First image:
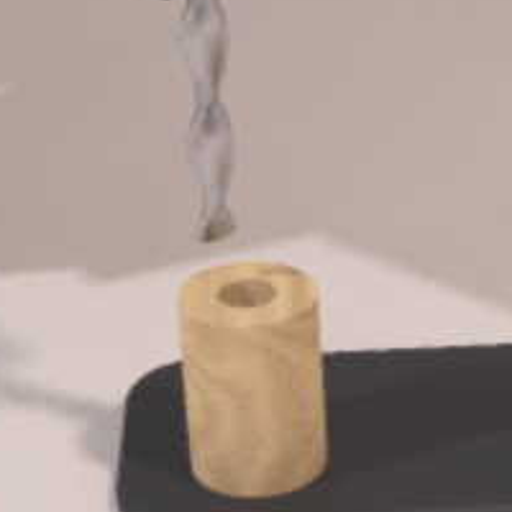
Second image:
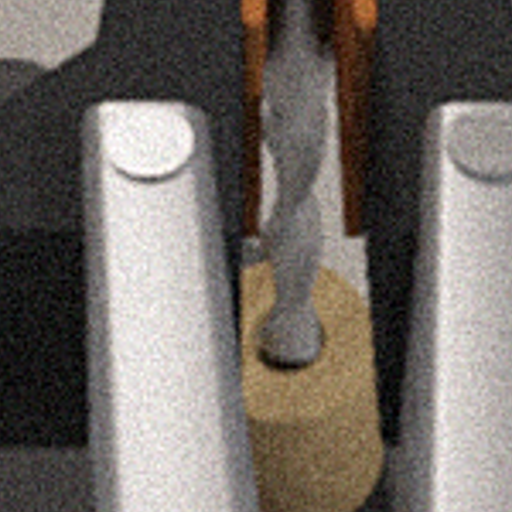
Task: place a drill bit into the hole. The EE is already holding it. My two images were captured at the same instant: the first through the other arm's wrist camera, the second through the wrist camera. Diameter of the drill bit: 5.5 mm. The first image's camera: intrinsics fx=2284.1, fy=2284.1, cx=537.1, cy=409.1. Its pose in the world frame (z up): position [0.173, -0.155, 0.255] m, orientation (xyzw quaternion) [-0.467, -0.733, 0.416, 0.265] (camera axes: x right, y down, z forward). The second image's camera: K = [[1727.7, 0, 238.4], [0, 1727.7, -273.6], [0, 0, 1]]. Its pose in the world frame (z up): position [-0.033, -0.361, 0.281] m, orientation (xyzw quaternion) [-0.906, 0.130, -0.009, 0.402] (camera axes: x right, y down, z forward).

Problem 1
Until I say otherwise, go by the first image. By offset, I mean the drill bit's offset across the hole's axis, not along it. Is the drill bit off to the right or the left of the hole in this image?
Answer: The left
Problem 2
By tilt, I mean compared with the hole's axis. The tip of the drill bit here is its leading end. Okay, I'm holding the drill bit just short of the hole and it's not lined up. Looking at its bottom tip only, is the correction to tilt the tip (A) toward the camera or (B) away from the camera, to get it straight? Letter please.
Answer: A
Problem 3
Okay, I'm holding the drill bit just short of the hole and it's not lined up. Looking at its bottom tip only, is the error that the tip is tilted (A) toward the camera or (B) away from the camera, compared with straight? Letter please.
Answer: B
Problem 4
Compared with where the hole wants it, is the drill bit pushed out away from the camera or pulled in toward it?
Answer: Pushed out
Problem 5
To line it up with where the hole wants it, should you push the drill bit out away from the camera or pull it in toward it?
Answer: Pull in
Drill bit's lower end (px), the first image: (215, 234)
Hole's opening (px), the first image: (247, 293)
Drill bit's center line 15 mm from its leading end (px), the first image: (208, 121)
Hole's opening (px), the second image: (287, 337)
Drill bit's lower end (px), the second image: (287, 346)
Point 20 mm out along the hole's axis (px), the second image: (271, 220)
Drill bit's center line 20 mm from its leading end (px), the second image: (291, 198)
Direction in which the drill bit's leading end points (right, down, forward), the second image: [0.00, 0.81, 0.59]
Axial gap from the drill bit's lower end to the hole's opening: 6.4 mm
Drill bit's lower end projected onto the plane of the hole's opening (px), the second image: (292, 381)
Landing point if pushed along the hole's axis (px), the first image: (219, 283)
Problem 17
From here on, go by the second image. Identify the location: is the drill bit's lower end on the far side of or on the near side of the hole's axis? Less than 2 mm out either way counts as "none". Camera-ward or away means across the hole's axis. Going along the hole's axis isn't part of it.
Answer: Near side
